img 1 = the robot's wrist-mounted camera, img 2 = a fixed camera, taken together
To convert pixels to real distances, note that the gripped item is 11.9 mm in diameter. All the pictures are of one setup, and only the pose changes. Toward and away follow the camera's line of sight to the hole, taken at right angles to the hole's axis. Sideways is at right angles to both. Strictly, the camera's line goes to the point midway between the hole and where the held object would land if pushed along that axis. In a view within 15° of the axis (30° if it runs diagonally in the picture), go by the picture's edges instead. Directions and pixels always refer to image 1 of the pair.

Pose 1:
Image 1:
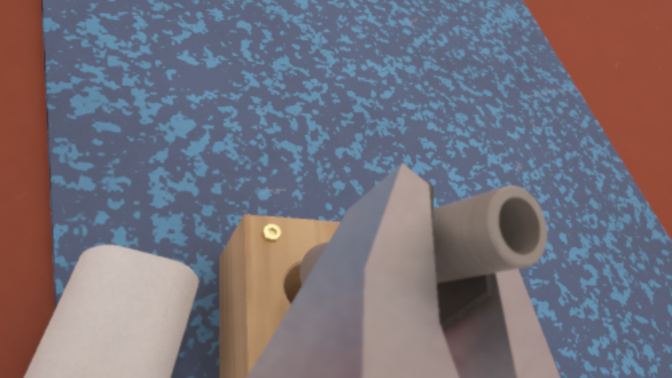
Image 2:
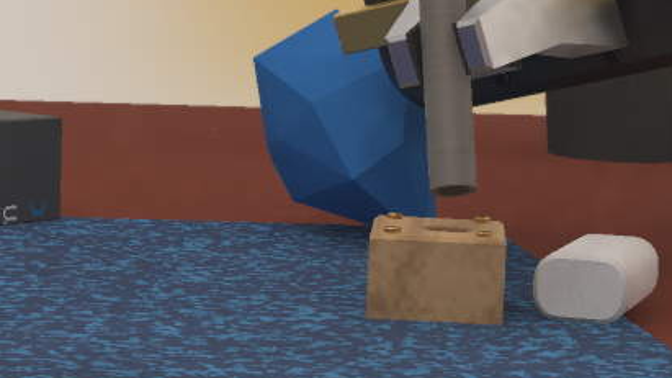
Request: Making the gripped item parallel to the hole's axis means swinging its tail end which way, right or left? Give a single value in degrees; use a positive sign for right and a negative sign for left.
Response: -18
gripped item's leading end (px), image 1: (325, 272)
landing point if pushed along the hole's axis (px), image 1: (309, 292)

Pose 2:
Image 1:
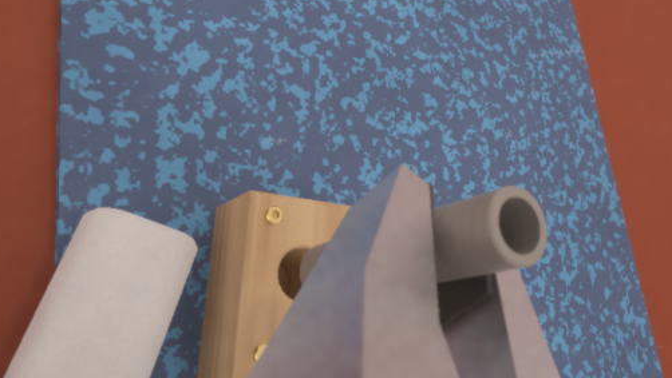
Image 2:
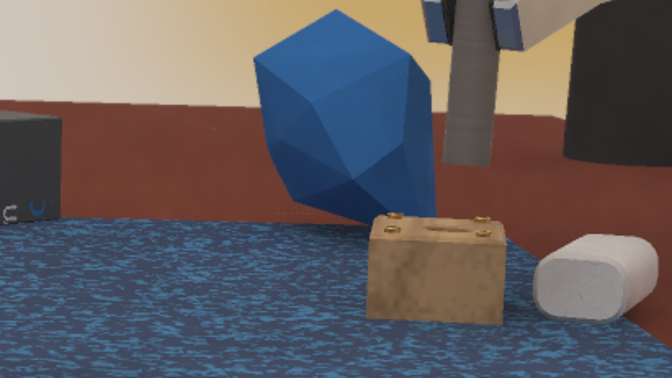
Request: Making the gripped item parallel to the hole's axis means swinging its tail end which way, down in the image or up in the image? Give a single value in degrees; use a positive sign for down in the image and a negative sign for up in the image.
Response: -1
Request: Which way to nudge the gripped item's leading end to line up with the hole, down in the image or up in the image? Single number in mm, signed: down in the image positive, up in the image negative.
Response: -0.9
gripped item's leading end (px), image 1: (325, 272)
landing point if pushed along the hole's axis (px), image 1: (288, 282)

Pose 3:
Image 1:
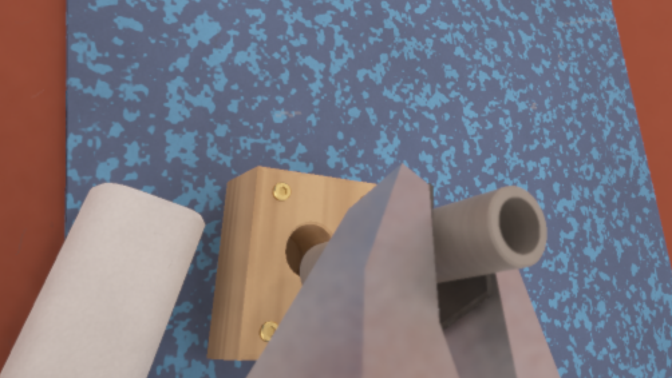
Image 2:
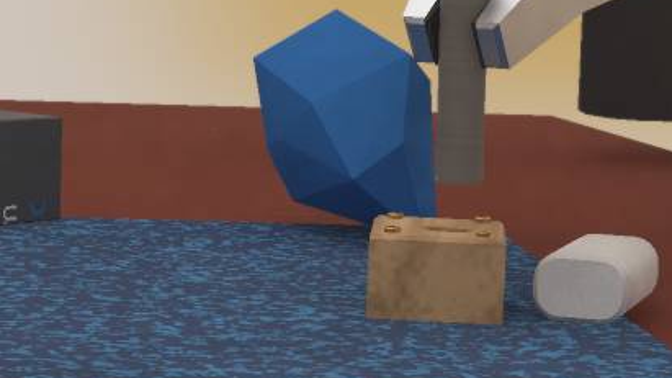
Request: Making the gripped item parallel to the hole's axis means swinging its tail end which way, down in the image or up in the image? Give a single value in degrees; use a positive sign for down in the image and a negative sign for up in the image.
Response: 2
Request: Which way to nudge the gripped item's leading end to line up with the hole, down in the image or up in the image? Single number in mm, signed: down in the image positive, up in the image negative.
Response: -5.0
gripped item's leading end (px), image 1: (325, 272)
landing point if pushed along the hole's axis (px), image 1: (301, 276)

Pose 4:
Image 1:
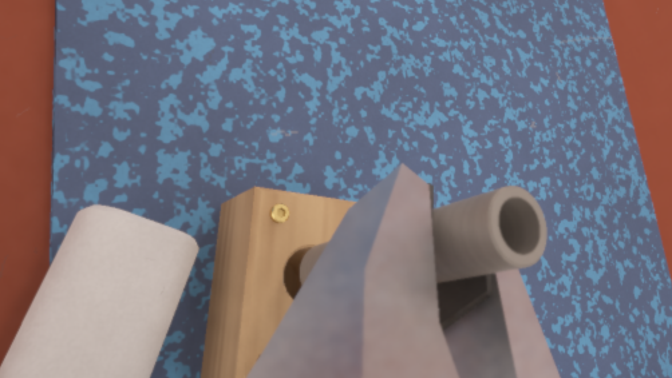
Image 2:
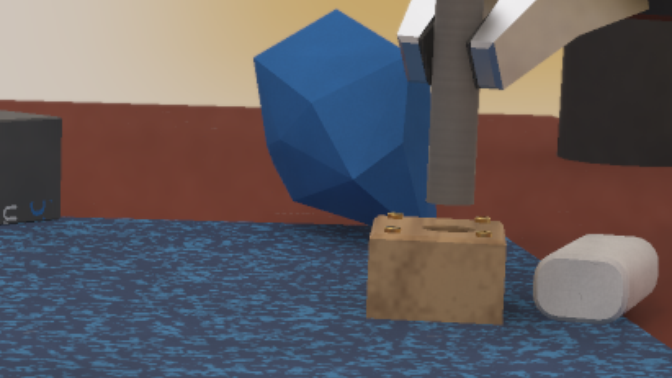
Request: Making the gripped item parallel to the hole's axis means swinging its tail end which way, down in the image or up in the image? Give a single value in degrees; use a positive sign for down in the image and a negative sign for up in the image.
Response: 0
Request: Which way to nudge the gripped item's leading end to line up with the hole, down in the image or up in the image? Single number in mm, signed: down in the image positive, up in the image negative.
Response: 0.0
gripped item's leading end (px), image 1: (325, 272)
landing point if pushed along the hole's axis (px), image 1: (311, 275)

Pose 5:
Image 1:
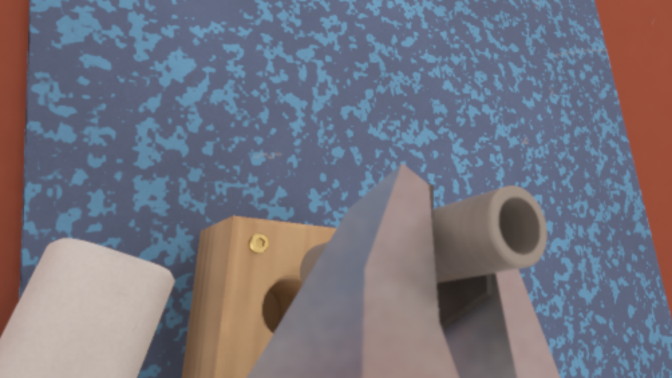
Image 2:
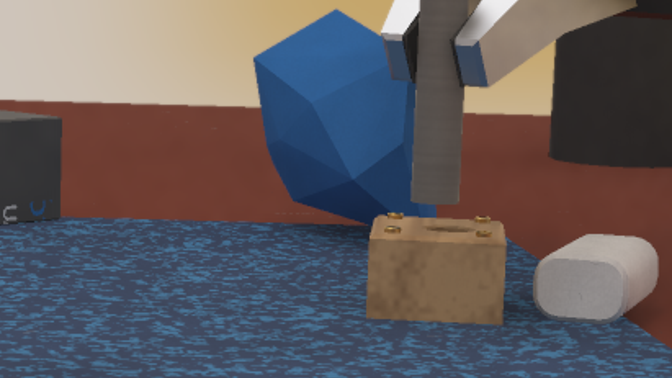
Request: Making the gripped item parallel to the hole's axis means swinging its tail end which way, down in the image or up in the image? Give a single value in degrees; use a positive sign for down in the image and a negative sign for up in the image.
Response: 0
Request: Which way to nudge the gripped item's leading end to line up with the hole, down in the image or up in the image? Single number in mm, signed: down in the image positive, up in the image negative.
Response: 5.6
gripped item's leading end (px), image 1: (325, 272)
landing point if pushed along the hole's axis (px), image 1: (309, 276)
